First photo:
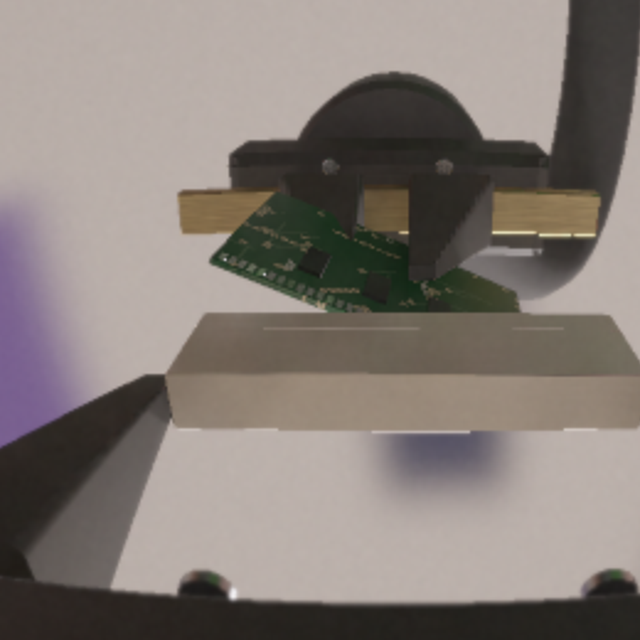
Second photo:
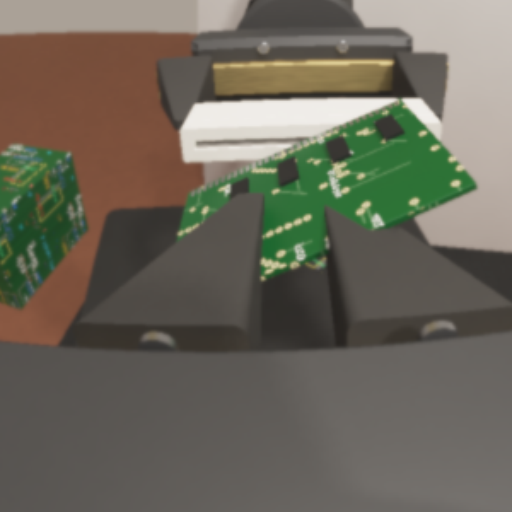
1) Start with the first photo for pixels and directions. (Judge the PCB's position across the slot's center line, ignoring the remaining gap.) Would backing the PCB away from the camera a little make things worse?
No

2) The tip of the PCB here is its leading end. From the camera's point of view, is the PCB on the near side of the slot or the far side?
The near side.

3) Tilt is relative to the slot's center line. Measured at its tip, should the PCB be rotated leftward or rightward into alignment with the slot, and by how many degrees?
Rightward, 3°

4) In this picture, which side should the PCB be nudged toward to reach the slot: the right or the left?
It should be nudged toward the right.

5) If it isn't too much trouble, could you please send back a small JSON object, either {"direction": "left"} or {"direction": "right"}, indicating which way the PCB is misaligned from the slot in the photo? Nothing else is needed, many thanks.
{"direction": "left"}

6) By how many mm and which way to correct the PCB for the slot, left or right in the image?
6 mm right
